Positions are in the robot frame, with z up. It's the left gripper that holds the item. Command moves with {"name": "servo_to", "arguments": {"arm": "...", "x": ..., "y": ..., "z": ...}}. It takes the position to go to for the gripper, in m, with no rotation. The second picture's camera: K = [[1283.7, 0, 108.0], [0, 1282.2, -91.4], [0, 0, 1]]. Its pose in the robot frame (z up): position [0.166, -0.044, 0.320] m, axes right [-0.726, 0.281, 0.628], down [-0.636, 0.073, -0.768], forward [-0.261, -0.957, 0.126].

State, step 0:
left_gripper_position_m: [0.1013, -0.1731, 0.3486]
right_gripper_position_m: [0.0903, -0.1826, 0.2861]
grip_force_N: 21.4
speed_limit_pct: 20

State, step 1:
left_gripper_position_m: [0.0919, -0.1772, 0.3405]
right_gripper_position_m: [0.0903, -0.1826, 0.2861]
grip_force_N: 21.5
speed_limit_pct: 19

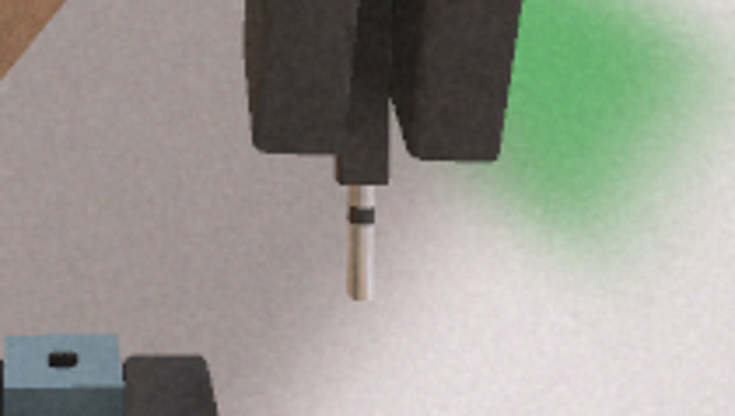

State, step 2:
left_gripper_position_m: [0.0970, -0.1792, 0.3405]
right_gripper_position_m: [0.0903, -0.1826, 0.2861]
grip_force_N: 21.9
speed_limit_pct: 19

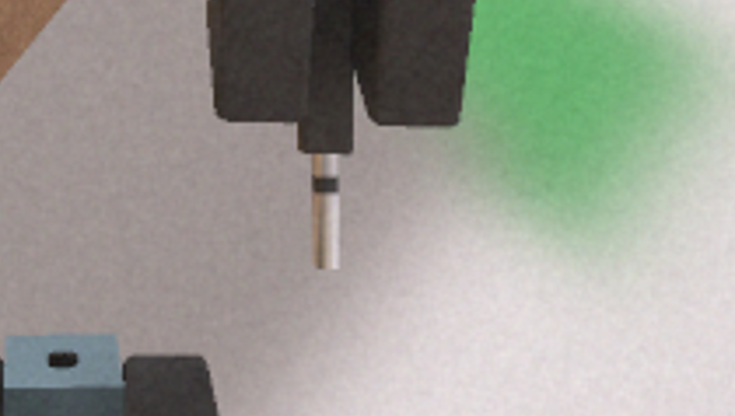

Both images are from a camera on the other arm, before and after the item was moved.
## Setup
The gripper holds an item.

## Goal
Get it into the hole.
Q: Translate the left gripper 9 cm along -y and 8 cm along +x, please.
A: {"name": "servo_to", "arguments": {"arm": "left", "x": 0.1770, "y": -0.2692, "z": 0.3405}}
